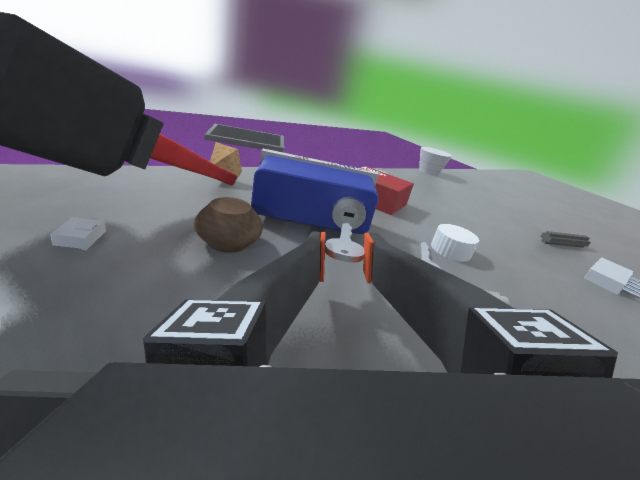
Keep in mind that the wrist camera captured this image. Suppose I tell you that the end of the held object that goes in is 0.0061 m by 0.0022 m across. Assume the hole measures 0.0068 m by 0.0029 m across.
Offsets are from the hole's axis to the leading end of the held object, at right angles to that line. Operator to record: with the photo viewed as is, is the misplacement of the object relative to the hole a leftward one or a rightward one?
Leftward
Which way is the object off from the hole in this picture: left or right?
left
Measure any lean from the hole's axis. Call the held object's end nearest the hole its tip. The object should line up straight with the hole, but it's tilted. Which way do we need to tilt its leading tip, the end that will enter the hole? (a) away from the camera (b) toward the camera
b
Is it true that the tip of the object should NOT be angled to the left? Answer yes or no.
no
